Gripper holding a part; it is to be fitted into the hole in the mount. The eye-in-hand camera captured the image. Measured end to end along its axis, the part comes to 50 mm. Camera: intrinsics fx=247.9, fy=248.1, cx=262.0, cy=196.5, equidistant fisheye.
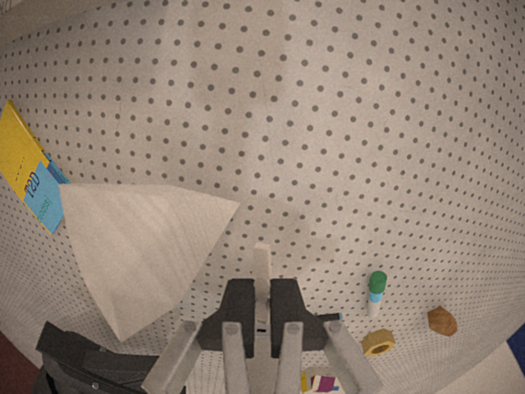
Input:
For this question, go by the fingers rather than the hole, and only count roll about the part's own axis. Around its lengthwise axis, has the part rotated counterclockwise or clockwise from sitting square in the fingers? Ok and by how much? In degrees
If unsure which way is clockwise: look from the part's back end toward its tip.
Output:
Hard to tell from this view: somewhere between 44.0° clockwise and 10.0° clockwise. I'd look again from closer, or from another side.
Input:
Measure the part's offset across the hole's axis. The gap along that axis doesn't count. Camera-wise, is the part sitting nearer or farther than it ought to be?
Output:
nearer
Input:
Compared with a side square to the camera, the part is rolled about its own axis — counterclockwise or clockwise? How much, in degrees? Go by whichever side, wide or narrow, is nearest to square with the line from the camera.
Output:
Unclear from this view: probably between 48.0° clockwise and 14.0° clockwise. A closer look or another angle would help.
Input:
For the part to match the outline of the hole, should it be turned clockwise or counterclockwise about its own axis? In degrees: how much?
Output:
Unclear from this view: somewhere between 4.0° clockwise and 30.0° counterclockwise. A closer look or another angle would help.
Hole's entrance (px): [261, 330]
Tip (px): [262, 322]
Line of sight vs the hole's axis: 30.4°
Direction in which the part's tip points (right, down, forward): [0.00, 0.88, 0.48]
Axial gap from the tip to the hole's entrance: 10.9 mm
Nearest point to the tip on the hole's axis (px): [262, 319]
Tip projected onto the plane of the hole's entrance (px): [261, 332]
